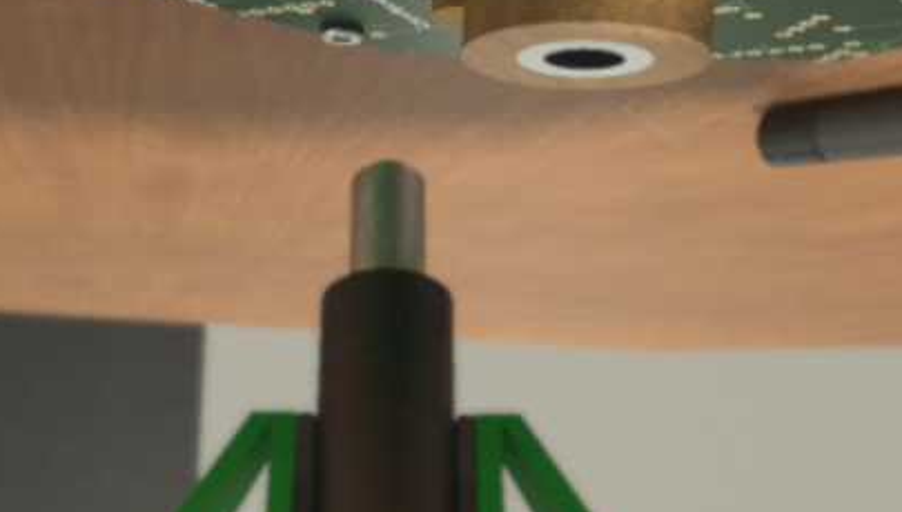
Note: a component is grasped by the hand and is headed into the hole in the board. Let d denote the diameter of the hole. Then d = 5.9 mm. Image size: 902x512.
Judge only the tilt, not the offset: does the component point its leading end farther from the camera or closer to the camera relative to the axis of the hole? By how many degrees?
27.7° farther
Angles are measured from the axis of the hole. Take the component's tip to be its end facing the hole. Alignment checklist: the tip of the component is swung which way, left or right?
left
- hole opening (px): x=584, y=59
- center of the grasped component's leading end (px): x=388, y=176
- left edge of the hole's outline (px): x=543, y=57
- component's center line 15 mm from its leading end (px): x=386, y=354
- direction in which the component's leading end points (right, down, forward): [0.01, -0.90, 0.44]
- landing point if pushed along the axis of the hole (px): x=394, y=56
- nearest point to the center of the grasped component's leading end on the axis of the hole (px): x=577, y=181
